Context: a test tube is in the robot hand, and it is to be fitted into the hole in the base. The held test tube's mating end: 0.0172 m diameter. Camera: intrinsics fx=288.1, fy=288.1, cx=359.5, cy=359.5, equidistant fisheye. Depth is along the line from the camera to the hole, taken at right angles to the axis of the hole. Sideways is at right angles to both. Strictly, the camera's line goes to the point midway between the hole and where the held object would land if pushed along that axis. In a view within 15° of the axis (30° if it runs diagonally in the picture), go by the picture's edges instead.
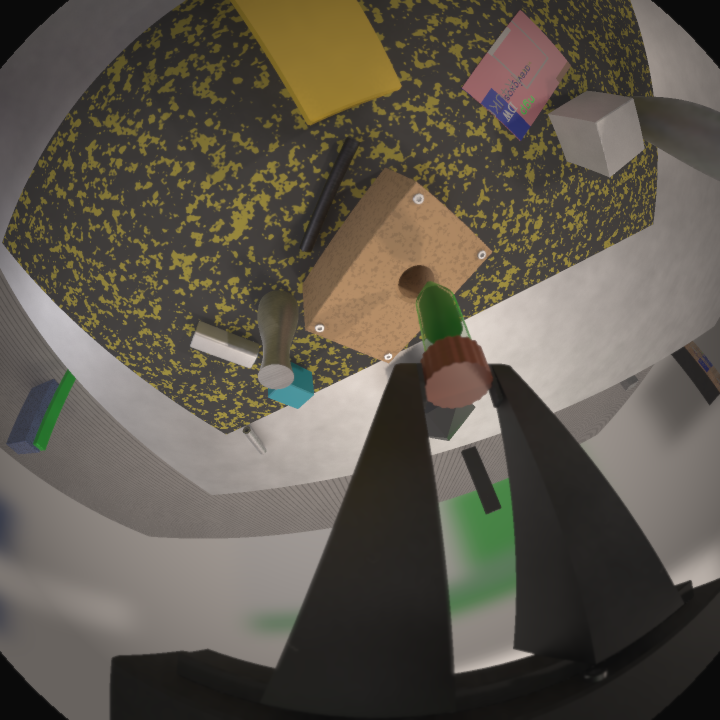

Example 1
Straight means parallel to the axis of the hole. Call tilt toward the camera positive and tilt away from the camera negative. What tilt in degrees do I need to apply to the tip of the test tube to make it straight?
+8.9°

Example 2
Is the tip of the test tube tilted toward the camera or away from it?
away

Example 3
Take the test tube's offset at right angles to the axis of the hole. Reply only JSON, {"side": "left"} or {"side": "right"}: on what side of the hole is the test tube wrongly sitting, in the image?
{"side": "right"}

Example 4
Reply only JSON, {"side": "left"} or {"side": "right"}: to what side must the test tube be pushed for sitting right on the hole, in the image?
{"side": "left"}

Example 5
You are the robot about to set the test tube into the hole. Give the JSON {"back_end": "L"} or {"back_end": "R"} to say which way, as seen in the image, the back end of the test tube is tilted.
{"back_end": "L"}

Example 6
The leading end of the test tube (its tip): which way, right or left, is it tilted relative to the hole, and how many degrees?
Right, 10.0°

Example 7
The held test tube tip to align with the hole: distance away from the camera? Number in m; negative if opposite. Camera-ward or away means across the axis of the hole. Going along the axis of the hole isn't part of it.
0.0051

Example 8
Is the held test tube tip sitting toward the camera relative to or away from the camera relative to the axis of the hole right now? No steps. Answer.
Toward

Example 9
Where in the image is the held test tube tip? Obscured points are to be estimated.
(430, 285)

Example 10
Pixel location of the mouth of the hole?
(417, 284)

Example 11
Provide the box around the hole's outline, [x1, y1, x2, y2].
[399, 266, 435, 300]

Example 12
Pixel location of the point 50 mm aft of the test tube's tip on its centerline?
(452, 360)

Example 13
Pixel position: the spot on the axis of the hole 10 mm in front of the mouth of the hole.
(424, 294)

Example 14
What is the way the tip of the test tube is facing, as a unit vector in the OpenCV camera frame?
[0.04, -0.69, 0.72]

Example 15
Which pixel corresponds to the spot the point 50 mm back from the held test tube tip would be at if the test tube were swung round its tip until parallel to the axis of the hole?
(482, 360)

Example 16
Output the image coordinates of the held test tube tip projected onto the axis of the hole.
(427, 297)

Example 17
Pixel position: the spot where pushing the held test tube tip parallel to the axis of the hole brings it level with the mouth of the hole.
(420, 272)

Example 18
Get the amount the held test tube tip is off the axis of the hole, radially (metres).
0.0068 m
